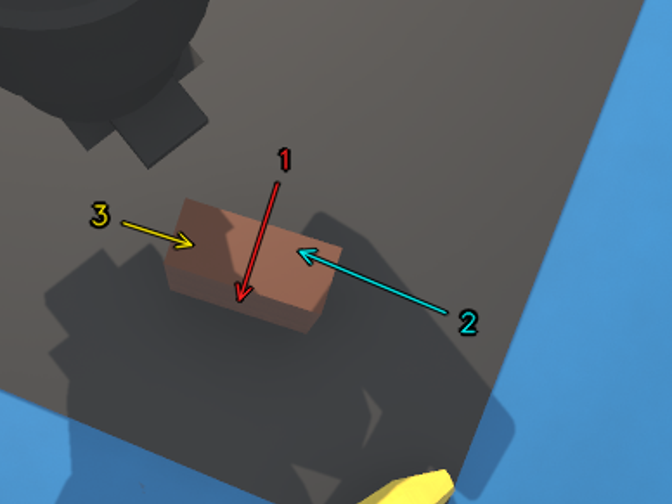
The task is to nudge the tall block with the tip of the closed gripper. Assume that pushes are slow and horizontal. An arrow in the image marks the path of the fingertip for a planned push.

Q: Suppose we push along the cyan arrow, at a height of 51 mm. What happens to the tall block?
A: It slides, and turns counterclockwise by about 15° (seen from above).
